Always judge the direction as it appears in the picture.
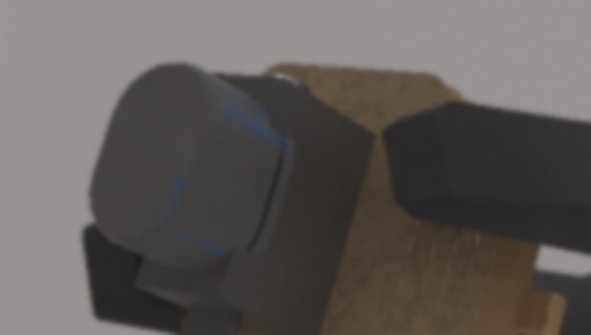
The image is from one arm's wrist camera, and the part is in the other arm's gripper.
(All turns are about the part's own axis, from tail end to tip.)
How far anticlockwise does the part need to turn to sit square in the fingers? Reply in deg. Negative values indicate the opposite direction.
22
